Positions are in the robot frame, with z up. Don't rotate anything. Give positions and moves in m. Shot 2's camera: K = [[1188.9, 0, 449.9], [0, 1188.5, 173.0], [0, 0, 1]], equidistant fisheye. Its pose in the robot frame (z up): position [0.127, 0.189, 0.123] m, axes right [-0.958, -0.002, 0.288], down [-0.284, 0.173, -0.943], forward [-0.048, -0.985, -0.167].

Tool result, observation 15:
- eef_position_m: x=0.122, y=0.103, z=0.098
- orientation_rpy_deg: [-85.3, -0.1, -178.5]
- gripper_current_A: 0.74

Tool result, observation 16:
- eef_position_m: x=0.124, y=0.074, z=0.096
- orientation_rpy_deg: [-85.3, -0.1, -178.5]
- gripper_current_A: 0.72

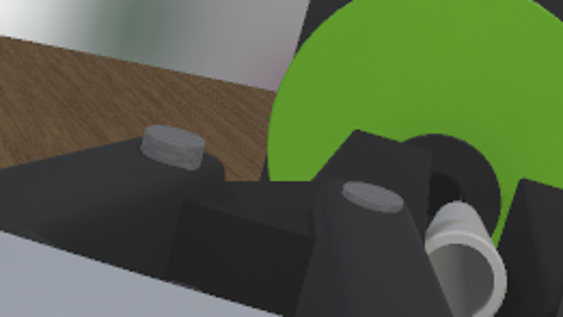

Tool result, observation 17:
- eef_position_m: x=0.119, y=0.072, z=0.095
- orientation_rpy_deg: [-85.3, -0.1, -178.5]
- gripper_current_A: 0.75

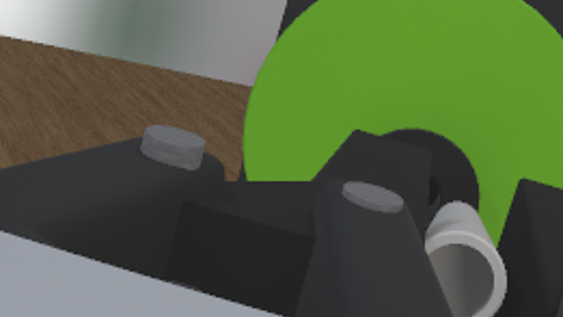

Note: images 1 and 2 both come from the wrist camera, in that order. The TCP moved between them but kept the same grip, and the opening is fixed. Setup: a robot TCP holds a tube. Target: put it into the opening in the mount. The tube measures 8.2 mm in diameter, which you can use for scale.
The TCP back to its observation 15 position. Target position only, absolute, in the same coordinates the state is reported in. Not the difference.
x=0.122, y=0.103, z=0.098
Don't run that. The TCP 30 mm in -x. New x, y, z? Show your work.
Now at x=0.119, y=0.072, z=0.095
Move by x=-0.030, y=0.000, z=0.000
x: 0.119 - 0.030 = 0.089
y: 0.072 + 0.000 = 0.072
z: 0.095 + 0.000 = 0.095
Answer: x=0.089, y=0.072, z=0.095
